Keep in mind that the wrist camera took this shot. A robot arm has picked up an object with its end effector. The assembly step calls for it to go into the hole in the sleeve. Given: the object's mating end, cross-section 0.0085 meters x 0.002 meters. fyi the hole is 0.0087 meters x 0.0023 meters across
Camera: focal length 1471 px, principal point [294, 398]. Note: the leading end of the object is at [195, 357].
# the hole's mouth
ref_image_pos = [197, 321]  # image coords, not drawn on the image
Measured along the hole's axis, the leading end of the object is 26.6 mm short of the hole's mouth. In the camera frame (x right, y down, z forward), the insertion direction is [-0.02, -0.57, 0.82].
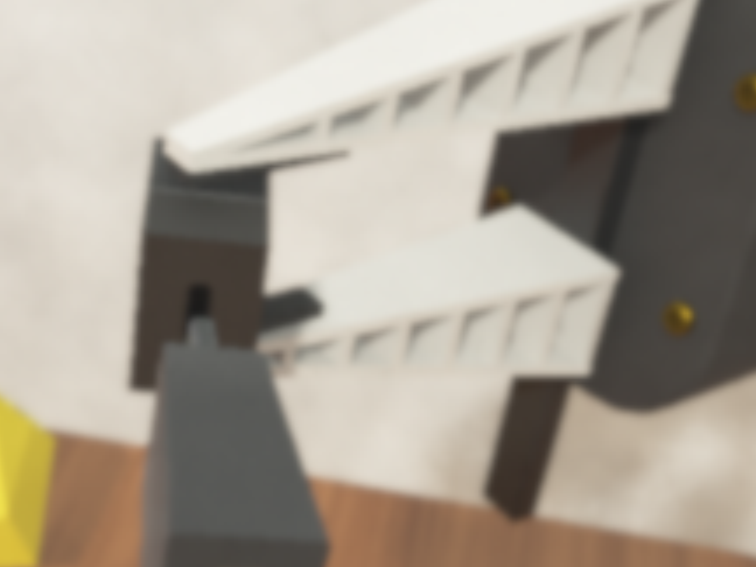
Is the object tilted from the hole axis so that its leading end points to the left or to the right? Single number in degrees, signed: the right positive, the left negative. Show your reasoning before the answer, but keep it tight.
Leading end at [195, 357]
20 mm back along its center line: [214, 504]
If it were straight, that would be at [186, 502]
The difference has a component of 28.2 px to the right
At about 13.16 px/mm, that's 28.2 / 13.16 = 2.1 mm
Its tail end leans asin(2.1 / 20) = 6° that way, so its leading end points to the left
Final answer: -6

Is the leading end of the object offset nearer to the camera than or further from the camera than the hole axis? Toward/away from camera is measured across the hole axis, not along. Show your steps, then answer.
Leading end at [195, 357], hole at [197, 321]
Gap along the axis ≈ 26.6 mm
Pushed straight in, it lands at [205, 214]
Its miss has a component of 107.3 px nearer to the camera
Scale that way ≈ 8.32 px/mm
Offset = 107.3 / 8.32 = 12.9 mm
Final answer: nearer

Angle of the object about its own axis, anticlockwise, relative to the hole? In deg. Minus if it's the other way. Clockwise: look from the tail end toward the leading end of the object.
-3

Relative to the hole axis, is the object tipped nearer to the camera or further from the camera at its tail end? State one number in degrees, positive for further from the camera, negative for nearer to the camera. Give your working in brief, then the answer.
Leading end at [195, 357]
20 mm back along its center line: [214, 504]
If it were straight, that would be at [186, 502]
The difference has a component of 1.4 px further from the camera
At about 10.24 px/mm, that's 1.4 / 10.24 = 0.1 mm
Its tail end leans asin(0.1 / 20) = 0° that way
Final answer: 0

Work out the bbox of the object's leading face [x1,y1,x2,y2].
[179, 318, 212, 394]

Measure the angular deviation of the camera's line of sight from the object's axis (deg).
34°
